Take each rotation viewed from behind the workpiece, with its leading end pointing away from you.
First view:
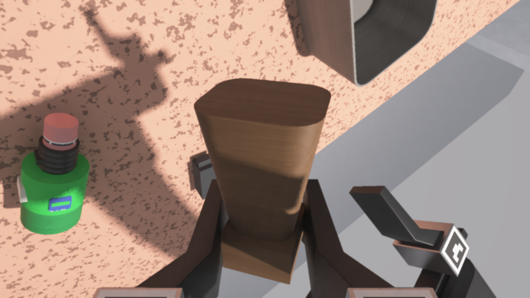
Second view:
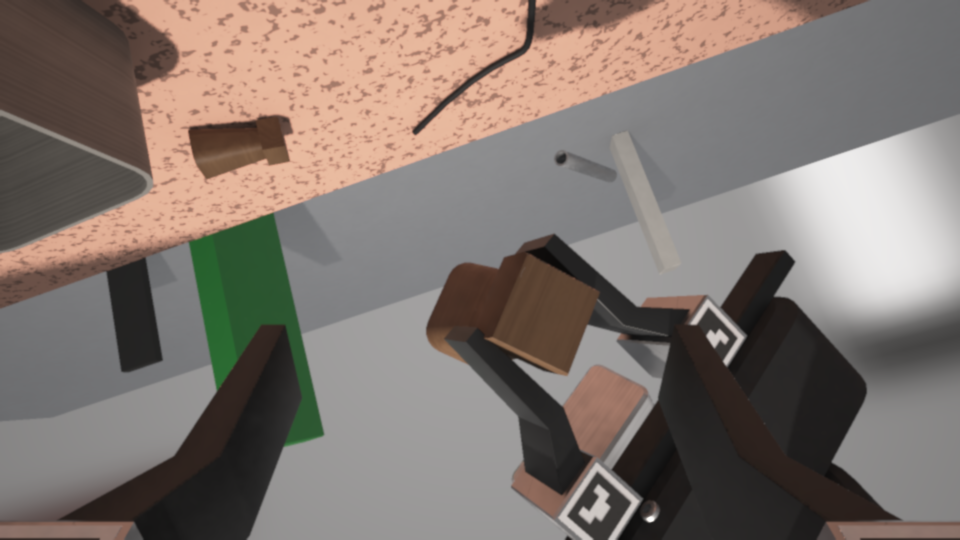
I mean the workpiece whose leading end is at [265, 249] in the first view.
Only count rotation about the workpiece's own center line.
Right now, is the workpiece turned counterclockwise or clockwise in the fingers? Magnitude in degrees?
clockwise, 17°
